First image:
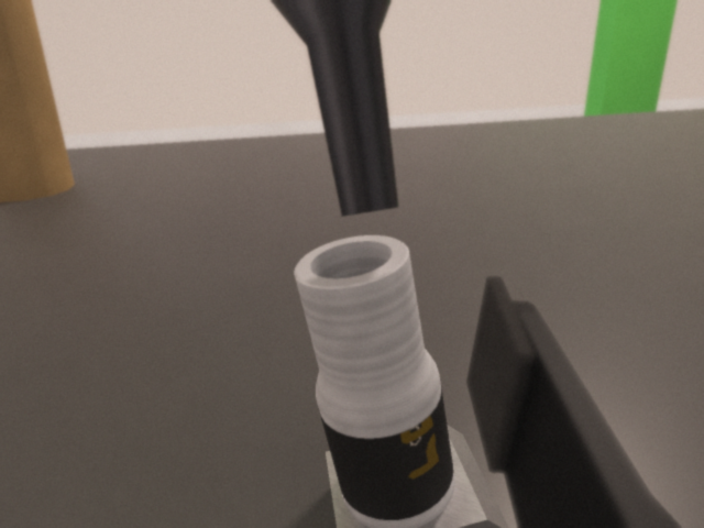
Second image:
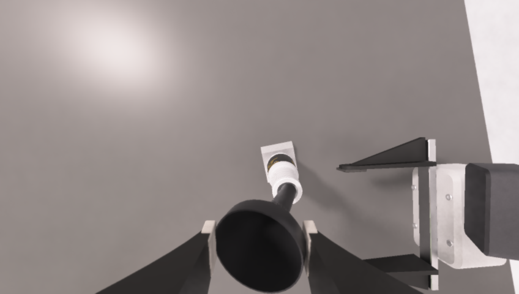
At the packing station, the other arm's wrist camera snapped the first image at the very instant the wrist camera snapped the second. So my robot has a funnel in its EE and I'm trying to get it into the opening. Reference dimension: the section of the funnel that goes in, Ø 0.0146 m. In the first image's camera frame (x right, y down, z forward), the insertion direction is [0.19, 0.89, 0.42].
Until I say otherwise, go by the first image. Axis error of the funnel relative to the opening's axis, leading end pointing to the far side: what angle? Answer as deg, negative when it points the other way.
-20

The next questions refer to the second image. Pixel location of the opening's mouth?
(287, 192)

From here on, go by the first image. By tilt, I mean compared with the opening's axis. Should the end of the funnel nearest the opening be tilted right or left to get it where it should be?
right

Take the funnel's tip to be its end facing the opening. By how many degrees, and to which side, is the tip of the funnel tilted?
2° to the left

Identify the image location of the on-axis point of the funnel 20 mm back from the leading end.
(354, 112)

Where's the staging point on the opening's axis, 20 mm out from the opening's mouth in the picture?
(331, 167)

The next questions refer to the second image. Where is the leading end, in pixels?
(289, 190)

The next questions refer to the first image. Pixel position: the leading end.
(370, 211)

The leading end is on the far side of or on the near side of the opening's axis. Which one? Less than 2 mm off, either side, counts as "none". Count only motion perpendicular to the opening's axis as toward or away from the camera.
none

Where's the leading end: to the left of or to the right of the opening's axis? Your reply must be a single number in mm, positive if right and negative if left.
5.8

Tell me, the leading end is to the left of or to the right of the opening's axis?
Right

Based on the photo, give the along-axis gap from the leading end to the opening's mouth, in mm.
9.6

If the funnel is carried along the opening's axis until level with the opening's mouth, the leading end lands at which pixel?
(378, 254)

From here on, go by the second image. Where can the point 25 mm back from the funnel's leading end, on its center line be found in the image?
(280, 206)

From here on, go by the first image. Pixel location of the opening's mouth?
(350, 258)

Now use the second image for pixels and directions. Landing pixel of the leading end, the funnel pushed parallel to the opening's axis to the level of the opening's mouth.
(287, 185)

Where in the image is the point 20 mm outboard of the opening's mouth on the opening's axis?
(290, 204)

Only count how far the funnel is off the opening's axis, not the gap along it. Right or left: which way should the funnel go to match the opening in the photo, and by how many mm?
Left, 1.5 mm
